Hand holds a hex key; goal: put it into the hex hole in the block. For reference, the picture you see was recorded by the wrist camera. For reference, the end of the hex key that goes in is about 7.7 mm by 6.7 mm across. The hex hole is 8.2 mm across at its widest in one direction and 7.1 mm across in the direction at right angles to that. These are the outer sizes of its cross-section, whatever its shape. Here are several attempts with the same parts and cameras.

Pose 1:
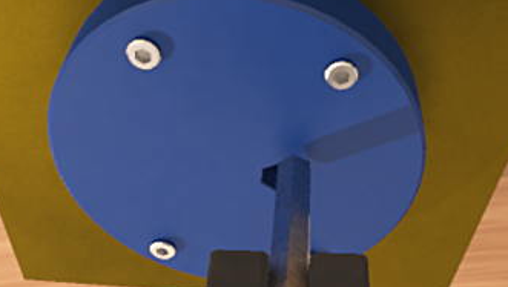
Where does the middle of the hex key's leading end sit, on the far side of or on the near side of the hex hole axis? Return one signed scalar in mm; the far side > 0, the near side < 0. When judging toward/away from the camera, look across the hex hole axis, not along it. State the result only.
-5.8
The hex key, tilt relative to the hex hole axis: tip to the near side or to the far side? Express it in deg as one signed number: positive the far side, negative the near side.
6.9
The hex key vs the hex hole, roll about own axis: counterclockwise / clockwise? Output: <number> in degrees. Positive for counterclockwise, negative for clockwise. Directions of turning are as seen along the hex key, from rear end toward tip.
8.9
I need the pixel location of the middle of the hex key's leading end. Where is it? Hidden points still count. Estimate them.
[294, 168]
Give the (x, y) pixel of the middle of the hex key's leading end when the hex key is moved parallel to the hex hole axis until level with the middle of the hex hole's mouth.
[295, 159]
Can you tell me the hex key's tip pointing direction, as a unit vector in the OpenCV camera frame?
[0.01, -0.68, 0.74]
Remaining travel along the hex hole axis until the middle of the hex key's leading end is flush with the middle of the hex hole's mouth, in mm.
2.9 mm

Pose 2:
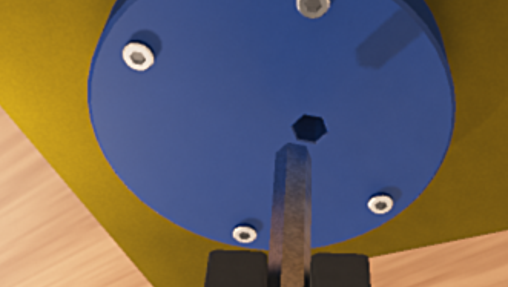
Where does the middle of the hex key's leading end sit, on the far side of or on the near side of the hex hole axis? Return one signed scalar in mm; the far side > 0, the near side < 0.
-2.5
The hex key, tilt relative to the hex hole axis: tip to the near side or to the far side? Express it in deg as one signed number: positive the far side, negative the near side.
0.0
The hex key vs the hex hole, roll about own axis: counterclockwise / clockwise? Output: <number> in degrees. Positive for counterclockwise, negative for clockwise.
-0.3
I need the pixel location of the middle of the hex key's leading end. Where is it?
[293, 154]
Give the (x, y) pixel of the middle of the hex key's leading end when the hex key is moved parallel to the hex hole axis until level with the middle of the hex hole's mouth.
[295, 119]
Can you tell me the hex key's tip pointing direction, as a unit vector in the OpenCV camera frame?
[0.00, -0.76, 0.65]
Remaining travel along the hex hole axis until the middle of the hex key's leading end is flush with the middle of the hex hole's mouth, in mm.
11.8 mm

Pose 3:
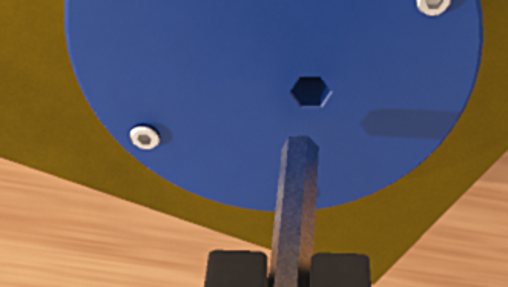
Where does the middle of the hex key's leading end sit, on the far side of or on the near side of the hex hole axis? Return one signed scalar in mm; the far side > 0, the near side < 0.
7.2
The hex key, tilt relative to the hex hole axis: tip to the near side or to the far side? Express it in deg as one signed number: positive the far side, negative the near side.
-4.6
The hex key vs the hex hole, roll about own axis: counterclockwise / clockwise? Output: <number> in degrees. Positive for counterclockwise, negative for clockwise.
4.9
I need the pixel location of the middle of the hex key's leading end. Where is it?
[300, 146]
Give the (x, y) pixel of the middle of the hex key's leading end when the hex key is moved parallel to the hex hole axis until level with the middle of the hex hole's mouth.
[301, 120]
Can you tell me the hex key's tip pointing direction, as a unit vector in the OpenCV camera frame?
[0.04, -0.81, 0.59]
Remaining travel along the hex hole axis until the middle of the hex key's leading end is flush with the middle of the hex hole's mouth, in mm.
8.5 mm

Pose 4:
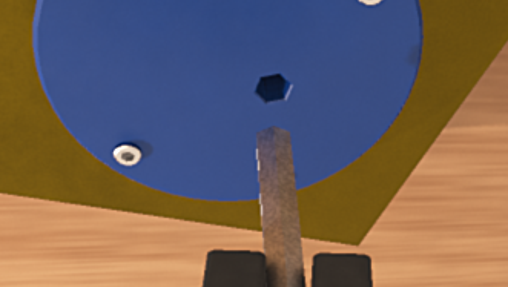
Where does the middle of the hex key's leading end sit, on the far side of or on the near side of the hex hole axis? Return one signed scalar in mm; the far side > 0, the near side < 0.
-2.9
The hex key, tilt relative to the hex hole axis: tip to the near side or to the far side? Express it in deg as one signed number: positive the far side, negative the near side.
-6.1
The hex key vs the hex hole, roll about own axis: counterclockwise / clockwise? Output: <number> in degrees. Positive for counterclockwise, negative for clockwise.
20.0
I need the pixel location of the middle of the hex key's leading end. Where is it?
[272, 136]
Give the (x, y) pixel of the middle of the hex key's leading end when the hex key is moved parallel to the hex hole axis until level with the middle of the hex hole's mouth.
[263, 79]
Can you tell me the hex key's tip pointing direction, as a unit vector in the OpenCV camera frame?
[-0.10, -0.86, 0.50]
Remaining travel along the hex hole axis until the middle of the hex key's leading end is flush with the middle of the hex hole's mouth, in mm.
18.3 mm

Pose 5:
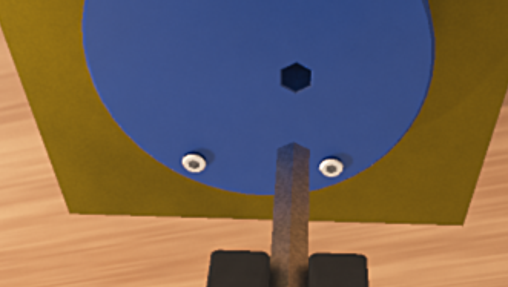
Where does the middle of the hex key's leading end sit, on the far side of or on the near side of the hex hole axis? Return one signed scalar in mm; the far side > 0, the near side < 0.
0.0
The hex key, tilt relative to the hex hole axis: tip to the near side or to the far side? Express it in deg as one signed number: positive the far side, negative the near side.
0.0
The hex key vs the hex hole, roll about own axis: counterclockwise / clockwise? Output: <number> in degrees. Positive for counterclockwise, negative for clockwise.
0.0
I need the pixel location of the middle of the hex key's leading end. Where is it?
[293, 154]
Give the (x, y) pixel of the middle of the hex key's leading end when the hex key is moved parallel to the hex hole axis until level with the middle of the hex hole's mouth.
[296, 78]
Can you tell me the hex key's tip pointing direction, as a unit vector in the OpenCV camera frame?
[0.00, -0.76, 0.65]
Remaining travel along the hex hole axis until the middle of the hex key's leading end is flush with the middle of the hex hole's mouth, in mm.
27.6 mm

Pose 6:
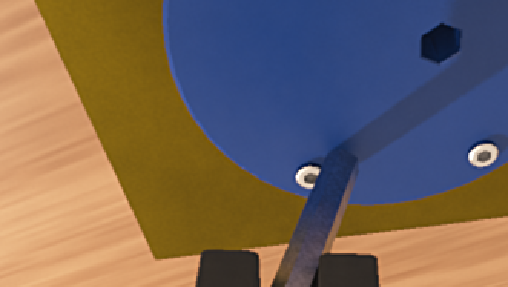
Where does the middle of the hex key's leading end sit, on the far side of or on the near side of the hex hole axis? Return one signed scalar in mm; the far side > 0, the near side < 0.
19.7
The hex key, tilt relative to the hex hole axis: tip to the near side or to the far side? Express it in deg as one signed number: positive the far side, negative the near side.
7.1
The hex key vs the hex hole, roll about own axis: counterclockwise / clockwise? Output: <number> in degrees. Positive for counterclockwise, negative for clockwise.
0.6
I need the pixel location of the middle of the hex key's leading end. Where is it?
[343, 162]
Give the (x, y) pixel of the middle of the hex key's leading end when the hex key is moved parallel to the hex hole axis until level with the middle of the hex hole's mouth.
[342, 158]
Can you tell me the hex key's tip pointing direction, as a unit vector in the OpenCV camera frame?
[0.27, -0.71, 0.65]
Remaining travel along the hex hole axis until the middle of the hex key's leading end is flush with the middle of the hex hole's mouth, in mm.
1.2 mm

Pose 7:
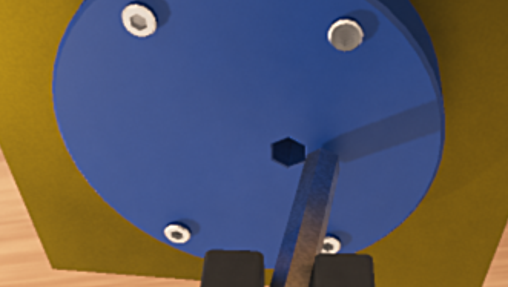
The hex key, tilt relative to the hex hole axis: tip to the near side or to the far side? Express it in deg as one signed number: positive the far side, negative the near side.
0.9
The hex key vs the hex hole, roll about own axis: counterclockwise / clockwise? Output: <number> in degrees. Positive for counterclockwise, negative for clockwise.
9.2
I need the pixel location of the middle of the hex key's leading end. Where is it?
[323, 161]
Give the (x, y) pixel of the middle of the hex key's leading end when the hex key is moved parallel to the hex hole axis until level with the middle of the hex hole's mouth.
[324, 155]
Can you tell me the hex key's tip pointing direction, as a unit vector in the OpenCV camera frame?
[0.17, -0.72, 0.67]
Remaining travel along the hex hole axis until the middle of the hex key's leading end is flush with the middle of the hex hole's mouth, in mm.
1.9 mm

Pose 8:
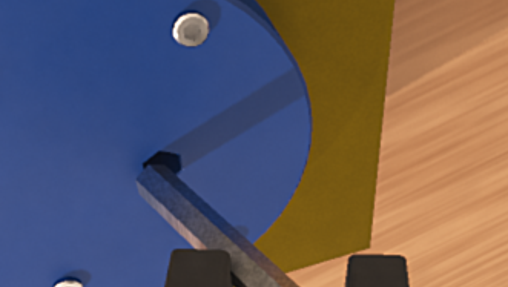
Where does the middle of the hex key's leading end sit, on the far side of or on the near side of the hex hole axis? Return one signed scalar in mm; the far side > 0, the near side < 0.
0.7
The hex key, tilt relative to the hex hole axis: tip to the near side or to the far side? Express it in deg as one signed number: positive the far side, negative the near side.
-1.5
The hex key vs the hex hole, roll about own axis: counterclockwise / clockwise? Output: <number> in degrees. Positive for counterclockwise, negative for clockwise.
-2.3
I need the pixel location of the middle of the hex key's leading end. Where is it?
[150, 178]
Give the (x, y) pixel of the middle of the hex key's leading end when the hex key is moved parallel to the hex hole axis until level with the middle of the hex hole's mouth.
[149, 174]
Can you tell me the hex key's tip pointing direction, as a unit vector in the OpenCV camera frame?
[-0.67, -0.57, 0.47]
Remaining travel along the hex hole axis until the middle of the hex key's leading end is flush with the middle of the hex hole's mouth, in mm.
1.2 mm
